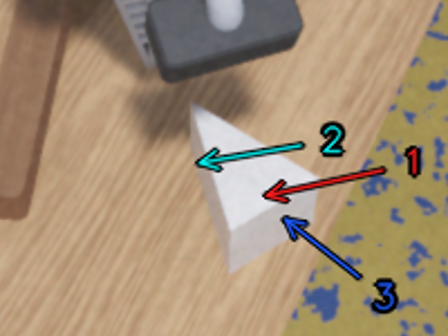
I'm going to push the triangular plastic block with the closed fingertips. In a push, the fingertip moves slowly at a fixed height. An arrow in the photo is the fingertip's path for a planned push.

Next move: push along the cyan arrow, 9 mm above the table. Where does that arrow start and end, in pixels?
From (301, 145) to (199, 162)

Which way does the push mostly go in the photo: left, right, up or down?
left

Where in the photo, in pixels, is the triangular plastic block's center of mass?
(244, 192)

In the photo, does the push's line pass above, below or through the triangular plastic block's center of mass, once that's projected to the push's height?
Above it

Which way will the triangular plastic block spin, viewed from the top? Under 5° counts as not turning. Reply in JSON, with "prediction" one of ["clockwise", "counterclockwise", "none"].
{"prediction": "counterclockwise"}
